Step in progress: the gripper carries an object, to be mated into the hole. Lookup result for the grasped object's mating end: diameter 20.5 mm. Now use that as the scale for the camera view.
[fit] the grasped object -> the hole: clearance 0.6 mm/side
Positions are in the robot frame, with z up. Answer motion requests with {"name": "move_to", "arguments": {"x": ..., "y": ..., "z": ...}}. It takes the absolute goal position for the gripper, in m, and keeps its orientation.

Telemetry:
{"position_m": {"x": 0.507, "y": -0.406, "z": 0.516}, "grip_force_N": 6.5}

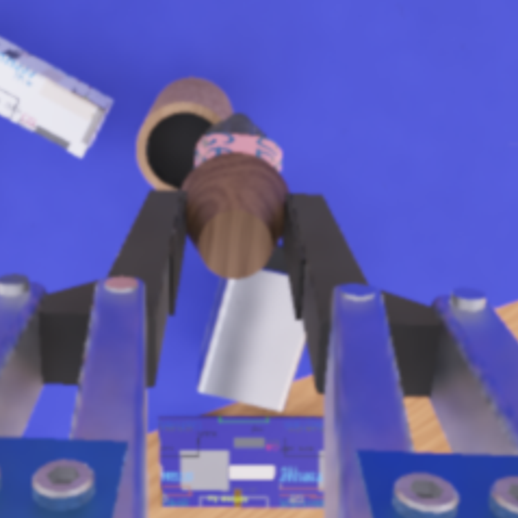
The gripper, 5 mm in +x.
{"name": "move_to", "arguments": {"x": 0.512, "y": -0.406, "z": 0.516}}
